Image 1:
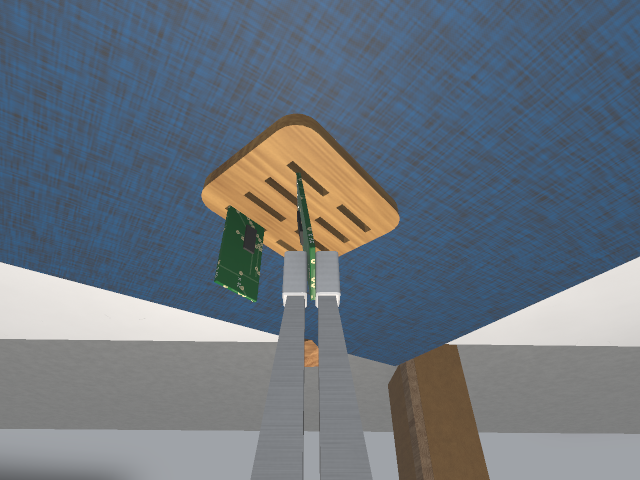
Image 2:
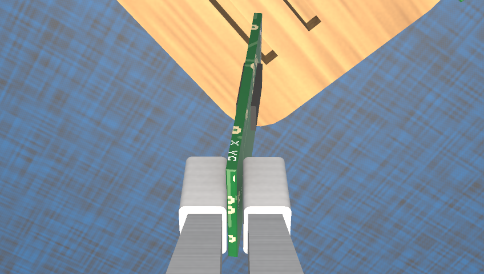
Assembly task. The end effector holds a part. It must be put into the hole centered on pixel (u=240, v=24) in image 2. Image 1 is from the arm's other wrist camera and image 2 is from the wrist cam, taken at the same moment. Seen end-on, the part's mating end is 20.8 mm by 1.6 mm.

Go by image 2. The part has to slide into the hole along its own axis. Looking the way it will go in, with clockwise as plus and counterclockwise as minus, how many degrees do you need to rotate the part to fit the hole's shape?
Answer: -40.8°
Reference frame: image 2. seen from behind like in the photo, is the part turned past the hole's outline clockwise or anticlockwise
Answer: clockwise
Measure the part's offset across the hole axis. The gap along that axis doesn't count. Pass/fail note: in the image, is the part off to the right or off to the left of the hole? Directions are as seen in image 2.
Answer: Off to the right
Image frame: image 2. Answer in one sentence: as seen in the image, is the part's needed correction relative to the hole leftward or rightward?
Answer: Its needed correction is leftward.
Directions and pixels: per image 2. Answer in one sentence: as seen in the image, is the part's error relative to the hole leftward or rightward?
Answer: Its error is rightward.
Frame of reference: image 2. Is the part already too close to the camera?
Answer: No
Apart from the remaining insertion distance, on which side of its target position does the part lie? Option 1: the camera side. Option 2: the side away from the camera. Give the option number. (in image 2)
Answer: 2
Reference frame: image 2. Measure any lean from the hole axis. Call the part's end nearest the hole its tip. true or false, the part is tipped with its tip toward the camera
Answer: true
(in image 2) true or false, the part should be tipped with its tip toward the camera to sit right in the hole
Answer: false
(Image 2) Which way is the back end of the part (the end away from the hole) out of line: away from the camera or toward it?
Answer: Away from the camera
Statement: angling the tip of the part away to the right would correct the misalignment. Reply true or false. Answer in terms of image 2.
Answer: false
